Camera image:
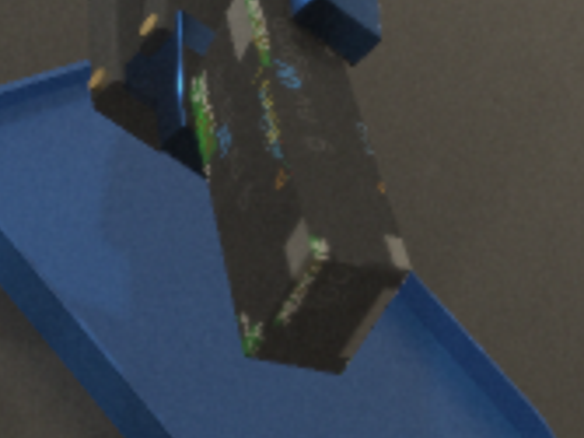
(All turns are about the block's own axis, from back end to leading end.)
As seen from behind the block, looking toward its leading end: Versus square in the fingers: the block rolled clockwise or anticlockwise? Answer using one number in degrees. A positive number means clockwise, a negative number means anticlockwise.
17

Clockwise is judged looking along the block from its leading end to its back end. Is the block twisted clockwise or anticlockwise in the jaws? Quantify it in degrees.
anticlockwise, 17 degrees

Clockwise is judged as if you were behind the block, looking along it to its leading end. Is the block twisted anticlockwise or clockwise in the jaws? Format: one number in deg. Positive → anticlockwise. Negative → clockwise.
-17
